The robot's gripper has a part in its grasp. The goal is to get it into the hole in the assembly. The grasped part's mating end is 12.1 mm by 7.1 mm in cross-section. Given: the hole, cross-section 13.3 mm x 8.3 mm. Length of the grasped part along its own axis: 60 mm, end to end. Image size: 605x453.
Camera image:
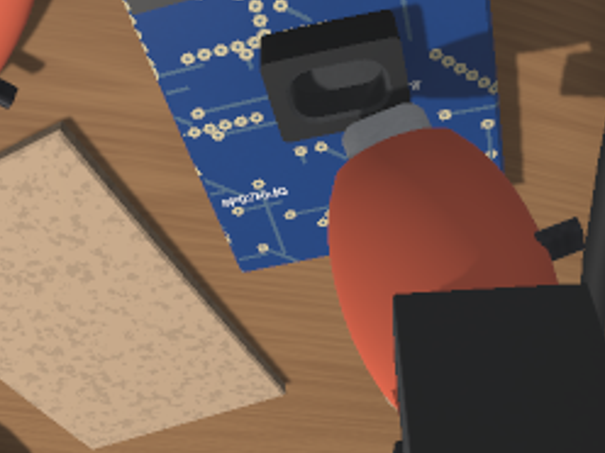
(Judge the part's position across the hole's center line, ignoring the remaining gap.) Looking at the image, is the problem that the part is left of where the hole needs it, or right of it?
It's right of it.
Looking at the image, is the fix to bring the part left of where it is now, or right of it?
The fix is to bring it left.
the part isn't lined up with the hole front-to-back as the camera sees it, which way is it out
back, away from the camera
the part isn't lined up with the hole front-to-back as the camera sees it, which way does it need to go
forward, toward the camera
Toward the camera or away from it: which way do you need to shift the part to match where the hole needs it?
Toward
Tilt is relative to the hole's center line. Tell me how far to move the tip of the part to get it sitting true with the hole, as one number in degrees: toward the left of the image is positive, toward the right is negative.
-7°
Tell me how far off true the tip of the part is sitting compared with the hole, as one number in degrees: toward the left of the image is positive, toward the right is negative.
7°
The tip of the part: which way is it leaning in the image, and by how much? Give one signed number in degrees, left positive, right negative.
7°
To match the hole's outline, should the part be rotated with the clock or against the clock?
with
